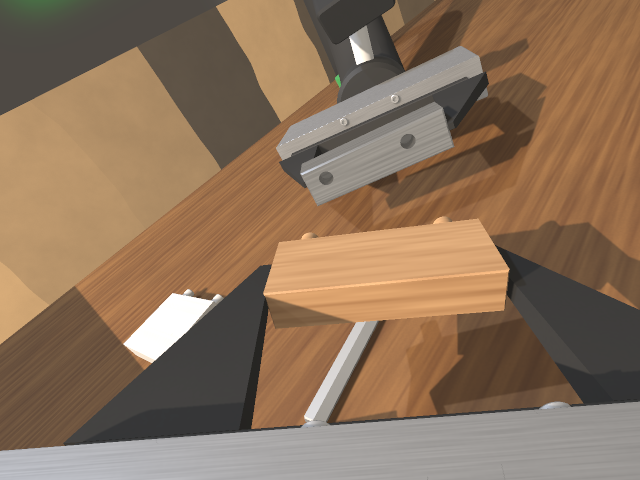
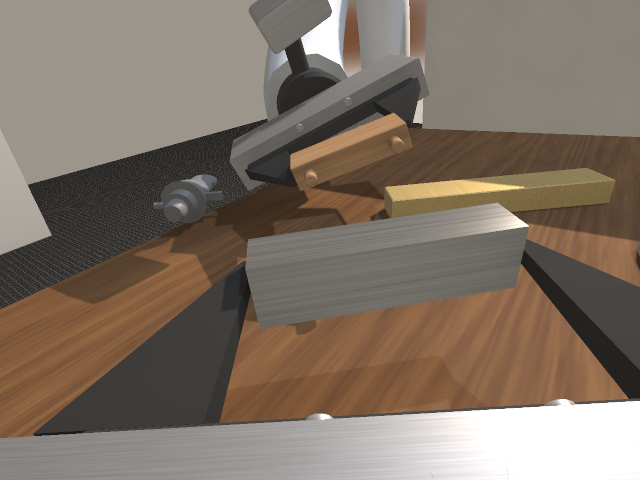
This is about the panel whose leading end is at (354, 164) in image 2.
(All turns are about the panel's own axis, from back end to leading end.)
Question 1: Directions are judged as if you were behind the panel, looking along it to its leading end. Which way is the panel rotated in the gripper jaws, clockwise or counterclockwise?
Counterclockwise
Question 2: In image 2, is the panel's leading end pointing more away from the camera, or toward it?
Toward
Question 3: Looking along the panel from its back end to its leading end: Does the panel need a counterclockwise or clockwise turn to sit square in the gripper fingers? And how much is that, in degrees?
Clockwise, 5°
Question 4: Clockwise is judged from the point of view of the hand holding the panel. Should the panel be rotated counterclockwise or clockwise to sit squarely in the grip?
Clockwise
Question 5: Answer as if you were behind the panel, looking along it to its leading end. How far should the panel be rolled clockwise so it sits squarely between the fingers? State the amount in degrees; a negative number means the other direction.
5
